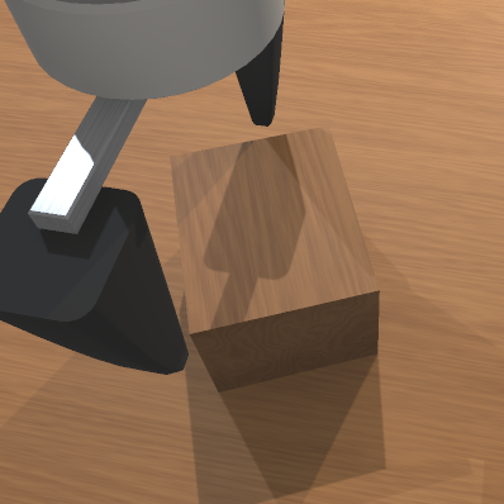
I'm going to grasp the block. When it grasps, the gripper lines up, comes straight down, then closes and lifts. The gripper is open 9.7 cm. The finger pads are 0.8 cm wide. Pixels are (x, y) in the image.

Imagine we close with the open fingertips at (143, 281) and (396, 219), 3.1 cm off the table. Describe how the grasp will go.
It's held firmly, and lifts cleanly.
